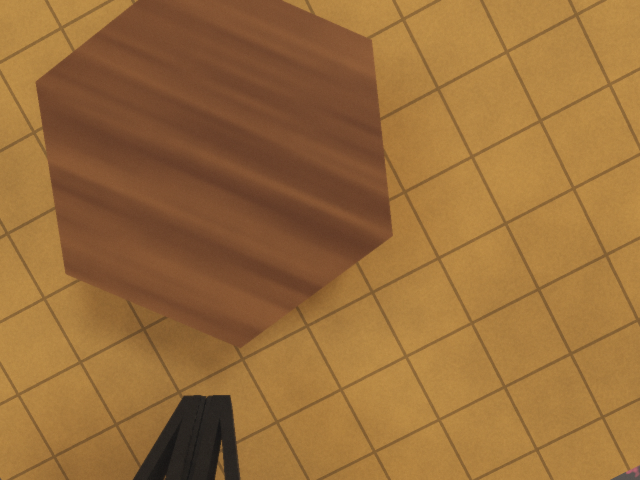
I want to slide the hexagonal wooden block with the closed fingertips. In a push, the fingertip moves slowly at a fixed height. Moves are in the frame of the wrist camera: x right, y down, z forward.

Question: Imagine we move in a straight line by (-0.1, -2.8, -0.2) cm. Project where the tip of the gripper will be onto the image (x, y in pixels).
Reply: (200, 271)

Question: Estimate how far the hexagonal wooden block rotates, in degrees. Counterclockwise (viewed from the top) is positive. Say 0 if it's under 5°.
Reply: 0
